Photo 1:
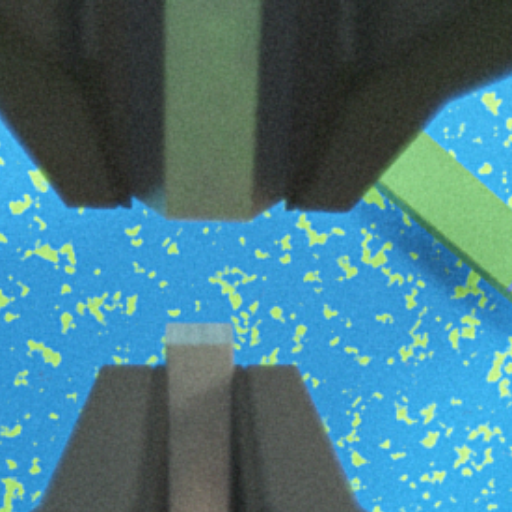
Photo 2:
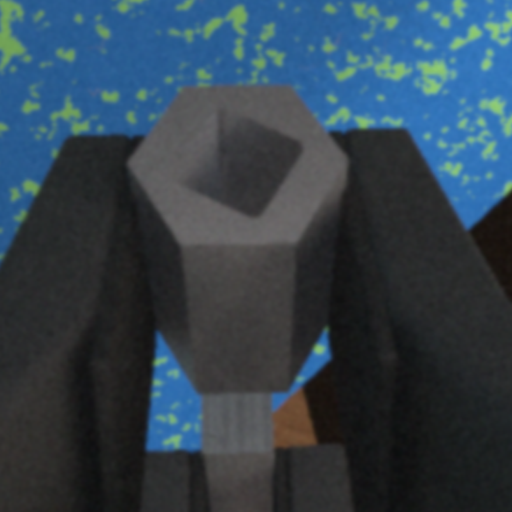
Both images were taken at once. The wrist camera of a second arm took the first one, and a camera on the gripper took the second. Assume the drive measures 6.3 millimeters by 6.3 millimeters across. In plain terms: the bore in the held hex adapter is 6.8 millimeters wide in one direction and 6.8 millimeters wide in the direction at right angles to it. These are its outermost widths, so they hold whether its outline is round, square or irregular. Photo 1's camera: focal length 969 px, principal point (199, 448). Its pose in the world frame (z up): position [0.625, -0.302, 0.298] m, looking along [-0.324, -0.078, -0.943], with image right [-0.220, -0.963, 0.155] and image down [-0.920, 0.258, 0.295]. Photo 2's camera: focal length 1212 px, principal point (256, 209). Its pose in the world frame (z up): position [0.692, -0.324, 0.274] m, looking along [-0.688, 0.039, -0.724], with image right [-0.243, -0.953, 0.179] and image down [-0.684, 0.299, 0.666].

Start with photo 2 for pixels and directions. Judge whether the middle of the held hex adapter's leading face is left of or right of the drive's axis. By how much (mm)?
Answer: Right, 1 mm
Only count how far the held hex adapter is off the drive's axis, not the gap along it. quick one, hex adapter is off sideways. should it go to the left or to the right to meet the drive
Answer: to the left
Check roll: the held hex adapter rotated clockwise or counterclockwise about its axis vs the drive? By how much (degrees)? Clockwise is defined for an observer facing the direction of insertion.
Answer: Clockwise, 31°
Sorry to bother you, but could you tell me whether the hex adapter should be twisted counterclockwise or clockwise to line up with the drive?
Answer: Counterclockwise
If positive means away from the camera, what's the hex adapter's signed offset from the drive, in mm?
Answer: +2 mm
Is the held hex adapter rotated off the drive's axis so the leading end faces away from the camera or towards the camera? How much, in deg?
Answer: Away, 8°
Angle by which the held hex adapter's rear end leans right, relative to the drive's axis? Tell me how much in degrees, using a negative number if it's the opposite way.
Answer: 1
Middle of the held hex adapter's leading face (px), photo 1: (208, 199)
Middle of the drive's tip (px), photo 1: (199, 333)
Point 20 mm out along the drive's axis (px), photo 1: (199, 109)
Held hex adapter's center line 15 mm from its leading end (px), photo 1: (212, 21)
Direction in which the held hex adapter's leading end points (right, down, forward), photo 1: [-0.02, 0.84, 0.54]
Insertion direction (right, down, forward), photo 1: [0.00, 0.91, 0.42]
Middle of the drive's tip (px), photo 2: (236, 420)
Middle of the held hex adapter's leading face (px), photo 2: (241, 323)
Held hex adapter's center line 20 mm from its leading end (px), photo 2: (238, 191)
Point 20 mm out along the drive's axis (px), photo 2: (228, 288)
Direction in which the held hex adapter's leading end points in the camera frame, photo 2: [0.00, 0.53, 0.85]
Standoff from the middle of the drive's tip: 12 mm
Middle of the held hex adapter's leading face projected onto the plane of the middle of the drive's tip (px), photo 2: (245, 399)
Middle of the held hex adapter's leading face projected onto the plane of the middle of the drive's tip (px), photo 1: (207, 326)
